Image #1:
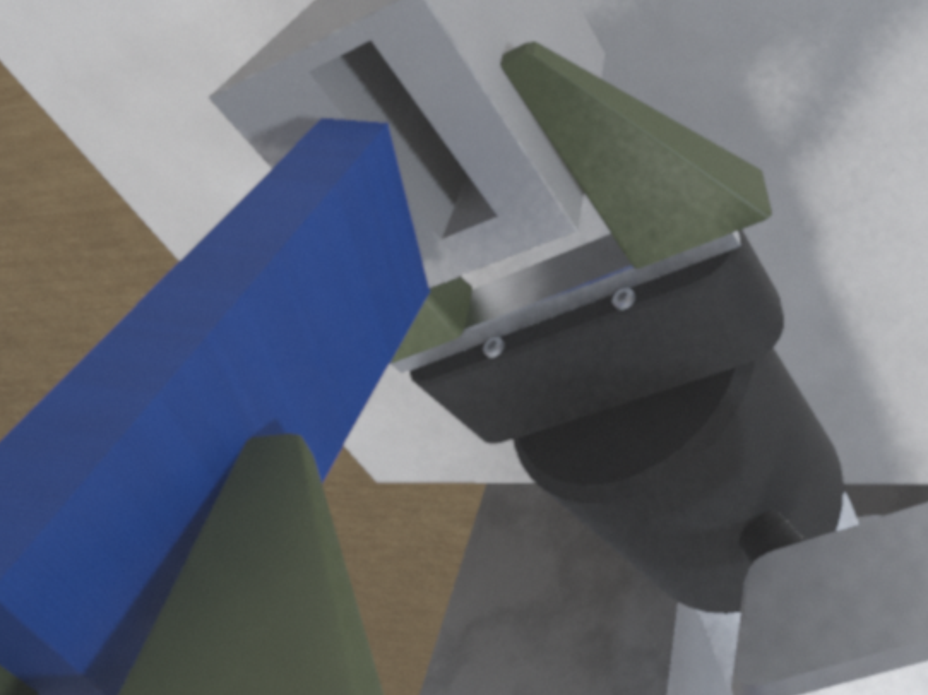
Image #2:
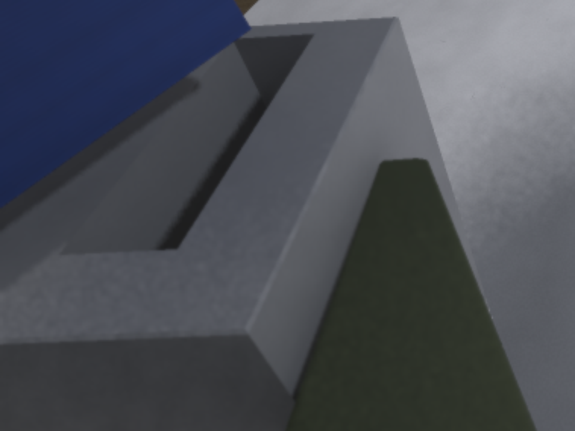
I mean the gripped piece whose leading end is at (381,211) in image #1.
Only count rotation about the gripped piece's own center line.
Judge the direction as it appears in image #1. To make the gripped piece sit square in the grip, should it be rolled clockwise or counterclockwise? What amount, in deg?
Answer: counterclockwise, 4°
